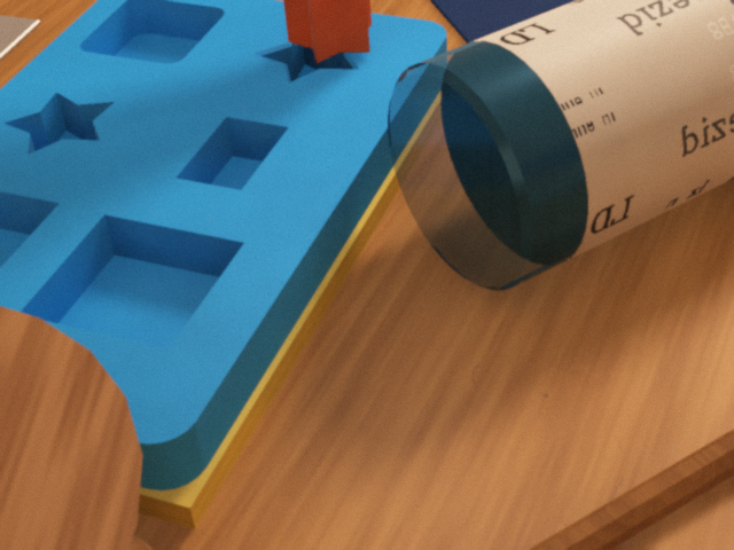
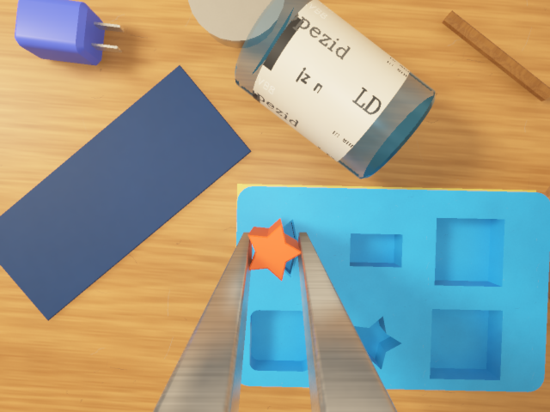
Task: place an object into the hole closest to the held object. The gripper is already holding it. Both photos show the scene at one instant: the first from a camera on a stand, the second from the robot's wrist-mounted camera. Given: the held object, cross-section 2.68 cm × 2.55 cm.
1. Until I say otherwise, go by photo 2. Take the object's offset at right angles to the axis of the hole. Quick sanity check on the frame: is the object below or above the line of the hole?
Above

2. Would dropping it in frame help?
Yes

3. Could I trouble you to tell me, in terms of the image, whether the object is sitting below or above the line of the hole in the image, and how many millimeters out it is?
Above, 4.9 mm

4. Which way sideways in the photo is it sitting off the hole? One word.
left

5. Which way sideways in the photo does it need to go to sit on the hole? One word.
right

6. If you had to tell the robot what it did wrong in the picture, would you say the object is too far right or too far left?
I'd say it's too far left.
